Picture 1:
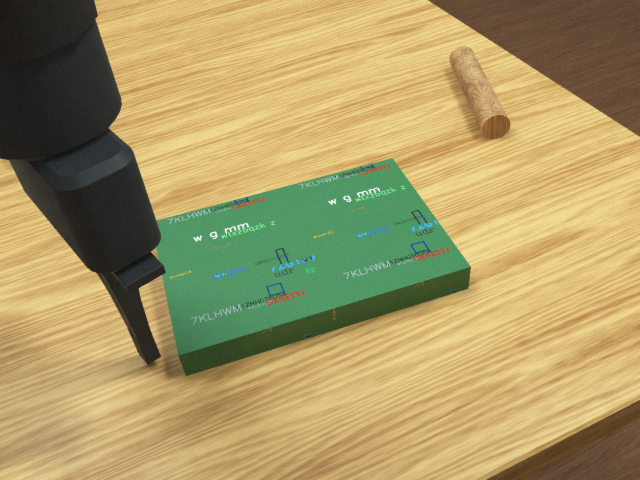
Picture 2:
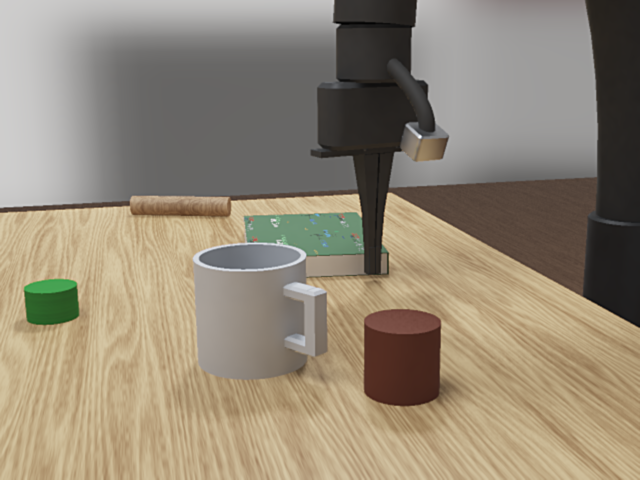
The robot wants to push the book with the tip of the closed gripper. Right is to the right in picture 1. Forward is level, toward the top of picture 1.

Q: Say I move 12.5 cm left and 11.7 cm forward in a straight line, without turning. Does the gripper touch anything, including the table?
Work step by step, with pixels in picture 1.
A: Path of the gripper's tip: [149, 355] to [22, 241]
Height above the table: 0.7 cm to 0.7 cm
Nothing is in the way.
Answer: No.
